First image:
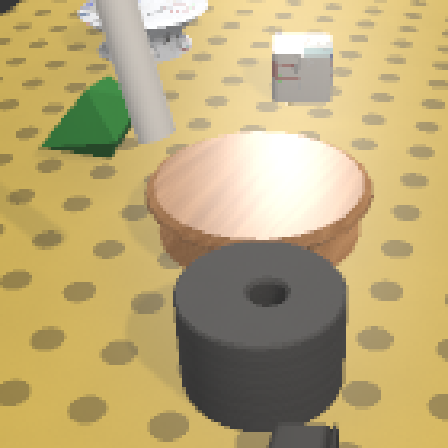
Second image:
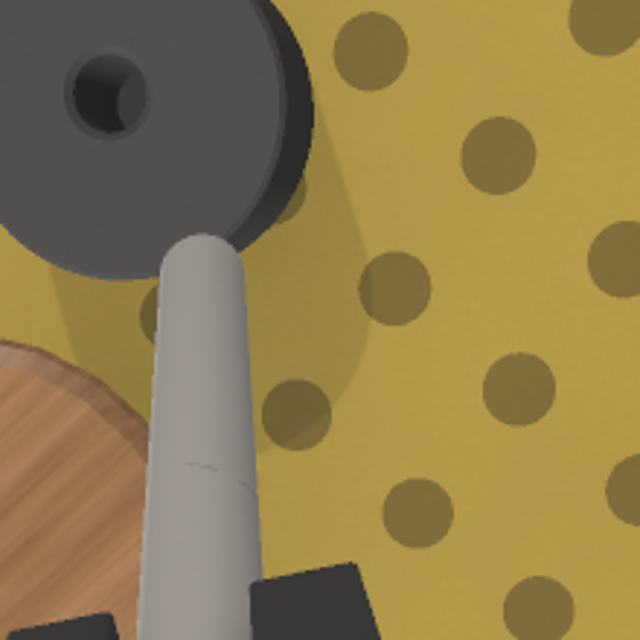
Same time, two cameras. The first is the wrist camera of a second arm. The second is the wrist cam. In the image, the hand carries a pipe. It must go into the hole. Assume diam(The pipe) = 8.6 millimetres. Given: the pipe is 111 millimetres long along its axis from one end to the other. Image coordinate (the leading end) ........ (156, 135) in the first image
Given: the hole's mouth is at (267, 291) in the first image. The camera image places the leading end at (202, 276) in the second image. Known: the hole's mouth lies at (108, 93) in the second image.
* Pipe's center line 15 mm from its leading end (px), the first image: (136, 69)
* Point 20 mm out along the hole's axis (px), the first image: (265, 215)
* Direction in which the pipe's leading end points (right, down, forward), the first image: [0.20, 0.87, 0.45]
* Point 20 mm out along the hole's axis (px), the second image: (65, 81)
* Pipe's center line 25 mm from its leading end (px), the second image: (202, 356)
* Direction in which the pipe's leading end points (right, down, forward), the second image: [0.00, -0.50, 0.87]
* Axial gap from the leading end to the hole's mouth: 33.1 mm
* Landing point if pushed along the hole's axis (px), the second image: (253, 268)
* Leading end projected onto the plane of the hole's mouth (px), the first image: (167, 262)

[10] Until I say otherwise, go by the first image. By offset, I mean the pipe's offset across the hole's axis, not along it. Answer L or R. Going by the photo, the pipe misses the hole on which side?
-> L

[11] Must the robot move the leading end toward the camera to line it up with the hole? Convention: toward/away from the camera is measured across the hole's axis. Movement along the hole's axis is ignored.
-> Yes

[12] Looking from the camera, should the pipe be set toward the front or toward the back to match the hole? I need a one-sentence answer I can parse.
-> It should be set toward the front.

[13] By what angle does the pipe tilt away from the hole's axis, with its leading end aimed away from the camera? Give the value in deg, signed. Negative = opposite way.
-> -11

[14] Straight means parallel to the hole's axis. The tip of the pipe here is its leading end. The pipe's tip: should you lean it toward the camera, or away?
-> away

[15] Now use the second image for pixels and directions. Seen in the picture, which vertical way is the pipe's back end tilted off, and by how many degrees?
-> Down, 15°

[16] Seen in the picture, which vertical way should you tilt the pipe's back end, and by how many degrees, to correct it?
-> Up, 15°

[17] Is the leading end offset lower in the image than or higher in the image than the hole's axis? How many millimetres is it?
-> 19.7 mm lower

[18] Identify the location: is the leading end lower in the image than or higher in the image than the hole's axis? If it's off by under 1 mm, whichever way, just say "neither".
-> Lower
